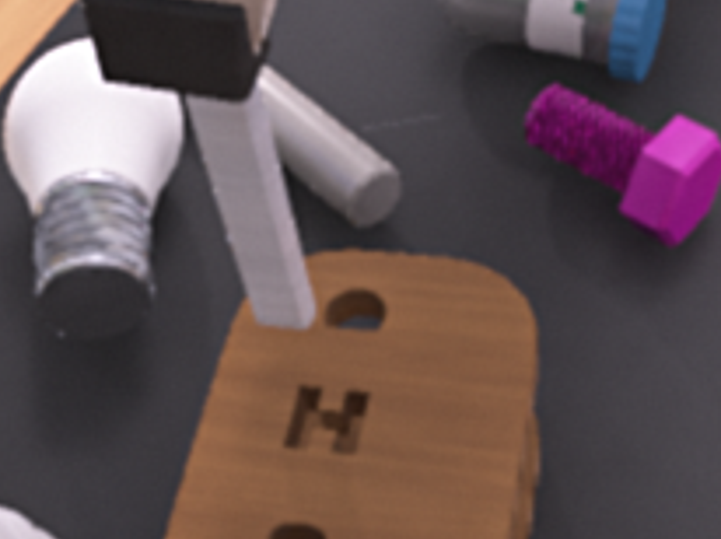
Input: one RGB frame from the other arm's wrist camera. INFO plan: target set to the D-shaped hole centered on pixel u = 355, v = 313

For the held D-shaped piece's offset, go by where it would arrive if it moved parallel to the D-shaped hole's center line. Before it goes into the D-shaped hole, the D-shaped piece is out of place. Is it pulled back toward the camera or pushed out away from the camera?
Pulled back

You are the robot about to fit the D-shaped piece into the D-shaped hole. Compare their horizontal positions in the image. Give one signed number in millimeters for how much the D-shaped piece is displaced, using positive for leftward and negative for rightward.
+11.3 mm

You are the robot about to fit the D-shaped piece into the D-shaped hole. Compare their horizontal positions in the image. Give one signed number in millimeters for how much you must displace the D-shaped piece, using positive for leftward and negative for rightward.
-11.3 mm

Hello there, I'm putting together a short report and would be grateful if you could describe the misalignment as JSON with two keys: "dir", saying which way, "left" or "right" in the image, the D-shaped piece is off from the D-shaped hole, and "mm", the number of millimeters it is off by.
{"dir": "left", "mm": 11.3}
